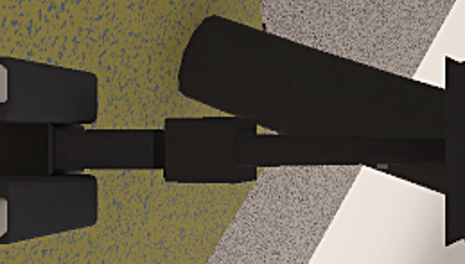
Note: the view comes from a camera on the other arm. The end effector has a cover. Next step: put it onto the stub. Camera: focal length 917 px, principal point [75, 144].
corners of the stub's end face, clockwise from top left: [153, 129], [176, 130], [176, 168], [153, 170]
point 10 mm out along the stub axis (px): [220, 149]
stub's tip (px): [165, 149]
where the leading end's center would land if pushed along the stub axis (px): [165, 149]

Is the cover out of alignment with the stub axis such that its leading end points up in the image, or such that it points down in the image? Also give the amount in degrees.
0°
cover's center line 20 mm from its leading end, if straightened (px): [292, 150]
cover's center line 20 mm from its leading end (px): [292, 150]
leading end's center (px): [178, 149]
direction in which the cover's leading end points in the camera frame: [-0.92, 0.00, 0.39]

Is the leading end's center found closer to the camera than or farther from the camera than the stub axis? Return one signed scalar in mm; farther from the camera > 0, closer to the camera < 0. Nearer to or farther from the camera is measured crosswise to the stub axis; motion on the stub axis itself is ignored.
0.0
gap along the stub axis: 2.3 mm
